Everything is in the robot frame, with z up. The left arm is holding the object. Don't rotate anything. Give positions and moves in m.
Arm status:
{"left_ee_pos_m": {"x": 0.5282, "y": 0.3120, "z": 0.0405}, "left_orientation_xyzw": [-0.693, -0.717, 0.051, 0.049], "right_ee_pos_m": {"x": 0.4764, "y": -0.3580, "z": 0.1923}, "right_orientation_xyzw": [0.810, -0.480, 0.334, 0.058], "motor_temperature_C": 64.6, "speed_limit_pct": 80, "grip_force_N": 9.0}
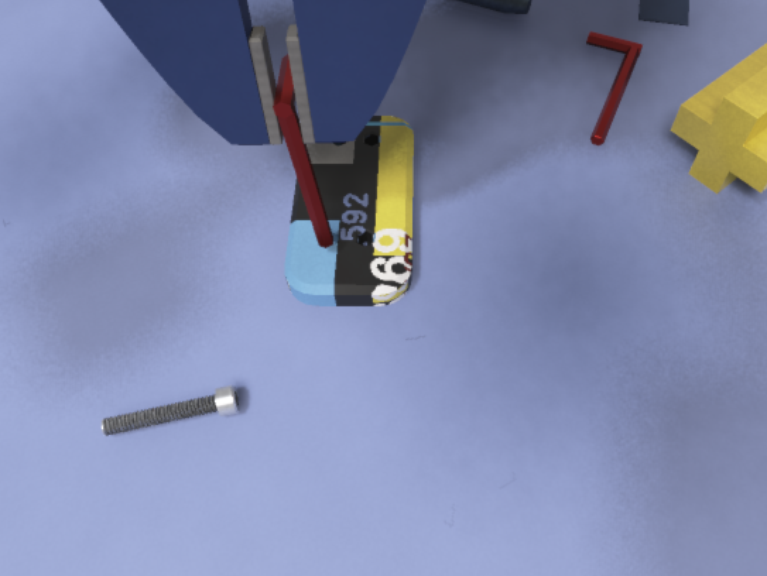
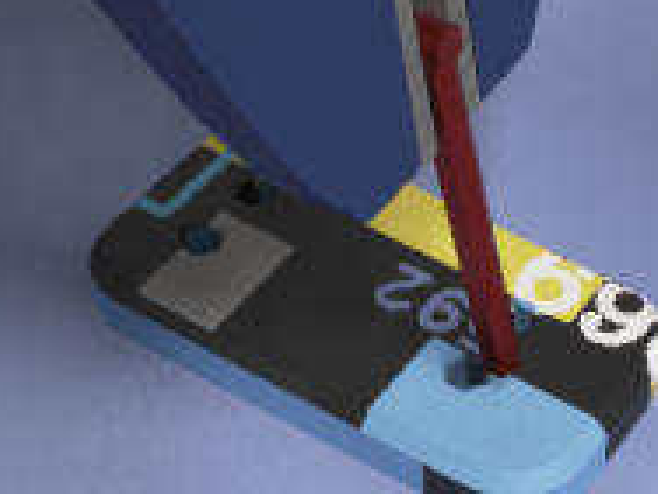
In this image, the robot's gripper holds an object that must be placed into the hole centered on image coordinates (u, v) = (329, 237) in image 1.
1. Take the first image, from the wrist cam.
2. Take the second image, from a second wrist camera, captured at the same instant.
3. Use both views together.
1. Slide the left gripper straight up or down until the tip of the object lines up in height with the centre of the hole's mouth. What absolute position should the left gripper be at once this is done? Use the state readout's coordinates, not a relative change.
{"x": 0.5282, "y": 0.3120, "z": 0.0367}
